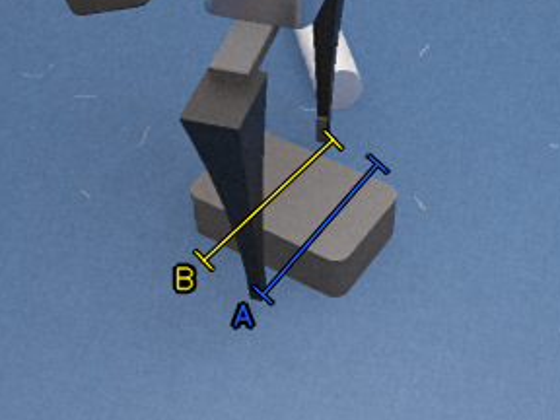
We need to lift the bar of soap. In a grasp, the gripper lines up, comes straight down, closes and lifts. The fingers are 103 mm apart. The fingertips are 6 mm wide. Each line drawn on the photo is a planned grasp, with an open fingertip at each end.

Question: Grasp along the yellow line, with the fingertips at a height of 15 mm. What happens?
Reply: It's held firmly, and lifts cleanly.
